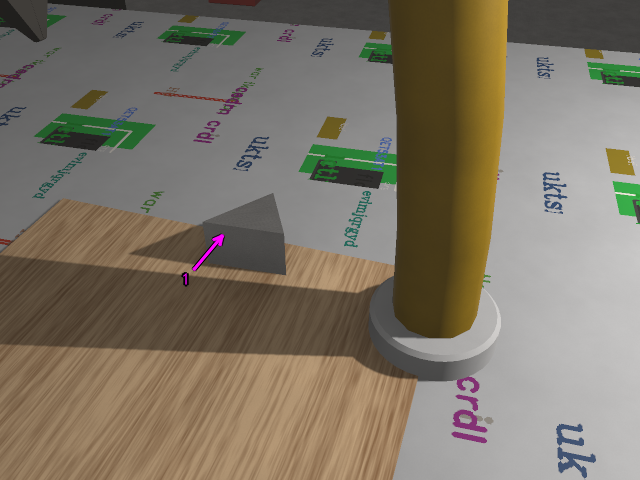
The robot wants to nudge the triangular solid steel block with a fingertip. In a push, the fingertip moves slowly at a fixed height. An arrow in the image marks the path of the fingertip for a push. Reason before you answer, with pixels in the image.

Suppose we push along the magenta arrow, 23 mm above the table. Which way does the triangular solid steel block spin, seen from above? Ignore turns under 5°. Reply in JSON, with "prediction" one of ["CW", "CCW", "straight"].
Center of mass: [255, 236]
Path: [194, 269] to [222, 236]
Looking along the push, its line passes 23 mm left of the center of mass.
Pushing on the left turns it clockwise.
Answer: {"prediction": "CW"}
